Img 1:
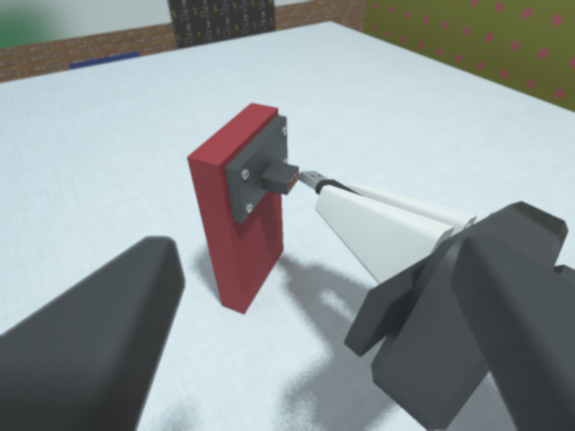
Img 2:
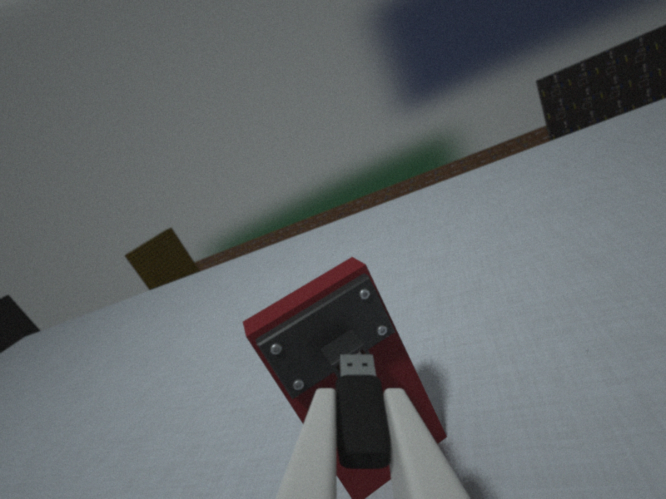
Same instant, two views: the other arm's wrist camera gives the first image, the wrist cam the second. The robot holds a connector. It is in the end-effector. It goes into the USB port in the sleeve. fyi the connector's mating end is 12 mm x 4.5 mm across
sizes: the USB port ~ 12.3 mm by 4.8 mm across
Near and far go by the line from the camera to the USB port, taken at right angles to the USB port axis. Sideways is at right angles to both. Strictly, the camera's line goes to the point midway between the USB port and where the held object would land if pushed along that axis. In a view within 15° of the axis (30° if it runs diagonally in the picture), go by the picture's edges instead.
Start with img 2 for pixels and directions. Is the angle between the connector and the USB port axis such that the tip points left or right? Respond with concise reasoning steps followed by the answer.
Tip at [356, 359]
30 mm back along its center line: [362, 427]
If it were straight, that would be at [395, 407]
The difference has a component of 38.3 px left
At about 3.46 px/mm, that's 38.3 / 3.46 = 11.1 mm
Its rear end leans asin(11.1 / 30) = 22° that way, so its tip points right
=> right
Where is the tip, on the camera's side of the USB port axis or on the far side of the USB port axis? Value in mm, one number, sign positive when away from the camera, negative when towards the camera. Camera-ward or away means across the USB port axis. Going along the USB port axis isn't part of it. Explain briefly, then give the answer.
Img 2: tip at [356, 359], USB port at [352, 362]
Img 1: tip at [306, 174], USB port at [293, 180]
Let g be the gap along the axis, d the offset away from img 2's camera, and s the offset to the right in img 2
s ≈ 1.9 mm
In img 2 it looks 0.1 mm out along the axis: 0.59 g + 0.81 d - 0.01 s = 0.1
In img 1 it looks 5.3 mm out along the axis: 0.95 g + 0.24 d + 0.22 s = 5.3
Solving: g = 6.3 mm, d = -4.4 mm
=> -4.4
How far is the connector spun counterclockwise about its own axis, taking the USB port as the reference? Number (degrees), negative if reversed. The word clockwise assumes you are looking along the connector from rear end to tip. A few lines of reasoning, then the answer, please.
Across its tip, its midline runs from [340, 359] to [372, 359]
Matched to the USB port, that would run from [341, 364] to [371, 353]
So it's rolled about 25° clockwise
=> -25
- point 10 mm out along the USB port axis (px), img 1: [312, 185]
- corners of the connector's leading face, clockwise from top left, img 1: [300, 171], [315, 170], [312, 178], [297, 179]
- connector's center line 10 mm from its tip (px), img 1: [321, 183]
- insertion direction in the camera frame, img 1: [-0.92, -0.26, 0.30]
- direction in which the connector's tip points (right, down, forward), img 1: [-0.71, -0.48, 0.52]
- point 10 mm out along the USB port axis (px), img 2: [362, 375]
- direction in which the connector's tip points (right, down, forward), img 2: [0.00, -0.39, 0.92]
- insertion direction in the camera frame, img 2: [-0.32, -0.20, 0.93]
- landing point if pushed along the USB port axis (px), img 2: [350, 351]
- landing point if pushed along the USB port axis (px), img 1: [294, 172]
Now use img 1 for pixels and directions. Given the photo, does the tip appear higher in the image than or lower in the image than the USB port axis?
higher
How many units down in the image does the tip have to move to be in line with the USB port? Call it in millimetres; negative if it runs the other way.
+4.5
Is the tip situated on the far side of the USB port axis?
no
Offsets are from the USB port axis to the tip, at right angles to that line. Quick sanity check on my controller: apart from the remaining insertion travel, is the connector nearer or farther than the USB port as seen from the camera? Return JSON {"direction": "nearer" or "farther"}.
{"direction": "nearer"}
